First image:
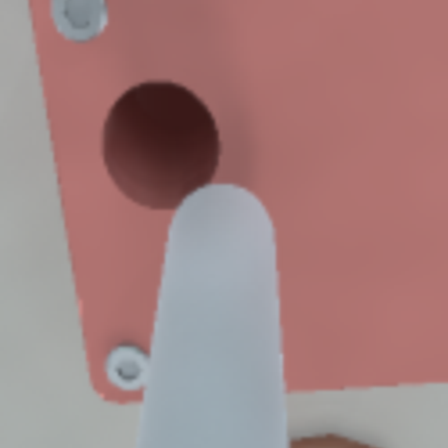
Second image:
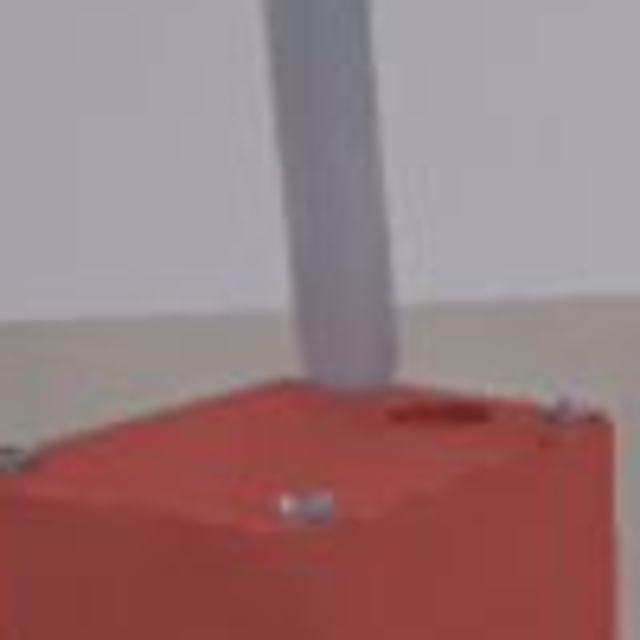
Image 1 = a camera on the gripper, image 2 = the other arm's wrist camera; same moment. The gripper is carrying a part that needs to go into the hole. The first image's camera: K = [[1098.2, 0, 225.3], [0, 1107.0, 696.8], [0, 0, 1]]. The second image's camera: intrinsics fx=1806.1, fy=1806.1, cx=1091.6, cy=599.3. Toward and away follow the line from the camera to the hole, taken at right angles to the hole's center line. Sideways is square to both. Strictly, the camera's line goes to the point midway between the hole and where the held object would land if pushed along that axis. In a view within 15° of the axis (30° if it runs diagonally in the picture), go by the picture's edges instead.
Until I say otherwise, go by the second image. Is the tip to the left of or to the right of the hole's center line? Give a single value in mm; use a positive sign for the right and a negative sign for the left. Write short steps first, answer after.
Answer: Tip at (353, 399), hole at (440, 414)
Gap along the axis ≈ 2.2 mm
Pushed straight in, it lands at (354, 416)
Its miss has a component of 86.4 px to the left
Scale that way ≈ 8.27 px/mm
Offset = 86.4 / 8.27 = 10.4 mm
Answer: -10.4
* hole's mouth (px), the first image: (160, 147)
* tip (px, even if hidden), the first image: (222, 225)
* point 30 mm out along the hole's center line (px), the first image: (139, 229)
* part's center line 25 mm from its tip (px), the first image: (218, 307)
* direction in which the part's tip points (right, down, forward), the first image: [0.01, -0.65, 0.76]
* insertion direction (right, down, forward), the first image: [0.02, -0.63, 0.77]
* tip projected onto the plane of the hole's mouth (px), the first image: (222, 219)
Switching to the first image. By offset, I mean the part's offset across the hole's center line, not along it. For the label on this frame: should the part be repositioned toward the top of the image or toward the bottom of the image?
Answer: Top
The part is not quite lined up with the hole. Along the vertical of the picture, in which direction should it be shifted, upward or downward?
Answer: Upward
